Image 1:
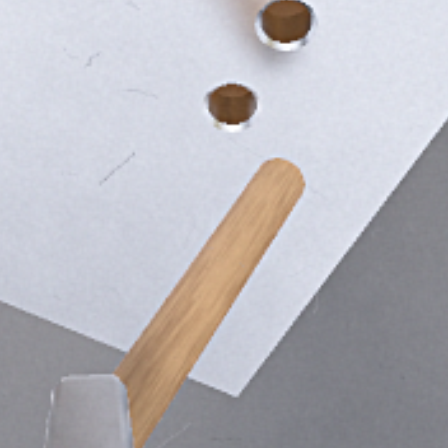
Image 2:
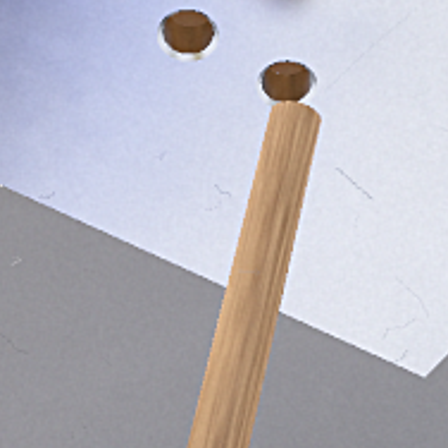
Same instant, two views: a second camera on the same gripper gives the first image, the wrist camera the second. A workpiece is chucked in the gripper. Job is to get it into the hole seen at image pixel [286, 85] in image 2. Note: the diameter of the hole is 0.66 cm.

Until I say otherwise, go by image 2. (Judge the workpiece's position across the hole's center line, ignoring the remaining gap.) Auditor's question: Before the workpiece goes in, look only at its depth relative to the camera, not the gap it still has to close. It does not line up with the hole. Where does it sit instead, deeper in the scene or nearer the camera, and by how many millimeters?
Nearer the camera, 6 mm
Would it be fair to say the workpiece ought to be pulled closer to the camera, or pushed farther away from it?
pushed
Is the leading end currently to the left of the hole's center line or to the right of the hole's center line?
right
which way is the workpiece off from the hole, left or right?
right
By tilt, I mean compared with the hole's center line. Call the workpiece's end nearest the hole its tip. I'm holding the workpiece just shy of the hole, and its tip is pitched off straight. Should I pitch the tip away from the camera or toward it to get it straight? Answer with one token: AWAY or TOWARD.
AWAY
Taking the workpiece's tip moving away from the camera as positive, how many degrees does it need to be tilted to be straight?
17°
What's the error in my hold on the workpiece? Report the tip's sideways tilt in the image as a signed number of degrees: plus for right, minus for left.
12°
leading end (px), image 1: (280, 181)
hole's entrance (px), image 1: (232, 107)
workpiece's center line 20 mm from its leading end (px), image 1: (228, 259)
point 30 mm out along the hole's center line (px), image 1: (229, 260)
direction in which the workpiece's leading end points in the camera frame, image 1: [0.40, -0.33, 0.86]
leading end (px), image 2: (295, 117)
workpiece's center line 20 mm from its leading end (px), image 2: (261, 262)
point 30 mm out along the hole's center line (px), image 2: (289, 242)
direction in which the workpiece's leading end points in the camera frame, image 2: [0.23, -0.81, 0.53]
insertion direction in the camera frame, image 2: [0.05, -0.62, 0.78]
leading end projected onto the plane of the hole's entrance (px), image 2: (293, 46)
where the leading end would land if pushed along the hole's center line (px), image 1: (278, 110)
